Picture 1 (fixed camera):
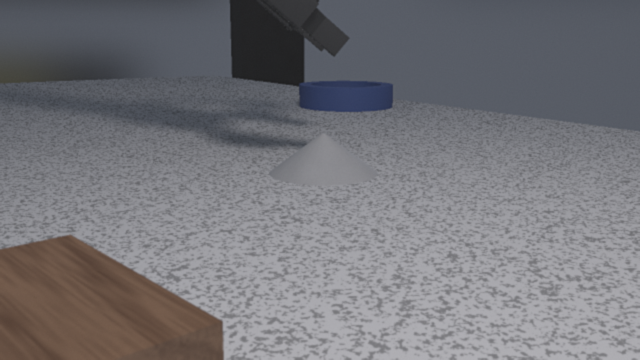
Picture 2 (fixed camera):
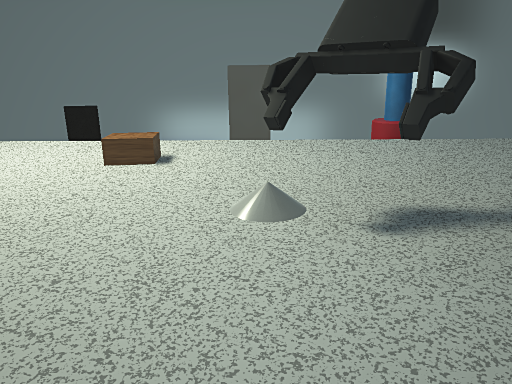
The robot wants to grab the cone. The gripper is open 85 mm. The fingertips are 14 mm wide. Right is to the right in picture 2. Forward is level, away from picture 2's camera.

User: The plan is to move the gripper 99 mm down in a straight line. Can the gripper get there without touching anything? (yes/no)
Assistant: no
